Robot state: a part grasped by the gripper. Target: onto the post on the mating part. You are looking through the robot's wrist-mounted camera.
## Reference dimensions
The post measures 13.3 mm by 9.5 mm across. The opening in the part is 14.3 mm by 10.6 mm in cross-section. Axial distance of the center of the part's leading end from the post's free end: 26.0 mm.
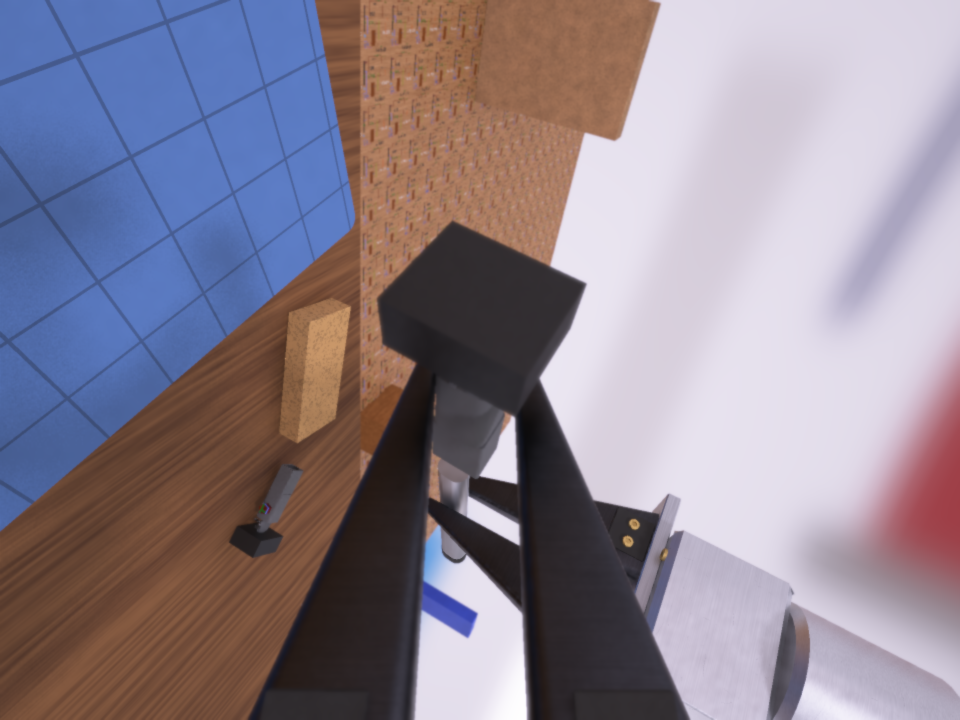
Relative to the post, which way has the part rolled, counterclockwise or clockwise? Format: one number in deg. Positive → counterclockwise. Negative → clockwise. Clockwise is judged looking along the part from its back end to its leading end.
3.7
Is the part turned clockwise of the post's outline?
No.
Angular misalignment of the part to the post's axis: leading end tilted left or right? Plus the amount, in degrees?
left, 2.2 degrees
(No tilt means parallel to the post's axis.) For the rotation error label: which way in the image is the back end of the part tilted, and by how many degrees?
Right, 2.2°
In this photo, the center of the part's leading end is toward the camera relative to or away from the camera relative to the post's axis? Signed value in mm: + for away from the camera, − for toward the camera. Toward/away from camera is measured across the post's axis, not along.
-4.4
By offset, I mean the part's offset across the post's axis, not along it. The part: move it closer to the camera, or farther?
Farther
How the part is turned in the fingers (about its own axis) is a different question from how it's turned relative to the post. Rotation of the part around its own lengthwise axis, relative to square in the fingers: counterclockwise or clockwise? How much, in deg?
clockwise, 30.2 degrees
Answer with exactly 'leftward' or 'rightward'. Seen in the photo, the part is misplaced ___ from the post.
rightward
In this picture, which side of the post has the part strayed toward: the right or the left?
It has strayed toward the right.
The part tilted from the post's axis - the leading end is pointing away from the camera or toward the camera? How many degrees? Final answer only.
away, 1.6 degrees
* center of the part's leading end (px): [465, 449]
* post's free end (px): [453, 468]
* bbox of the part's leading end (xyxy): [431, 421, 498, 480]
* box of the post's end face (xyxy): [437, 454, 469, 482]
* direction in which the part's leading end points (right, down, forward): [-0.08, 0.56, 0.82]
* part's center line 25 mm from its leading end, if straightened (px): [466, 414]
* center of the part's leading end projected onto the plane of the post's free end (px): [464, 479]
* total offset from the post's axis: 6.0 mm
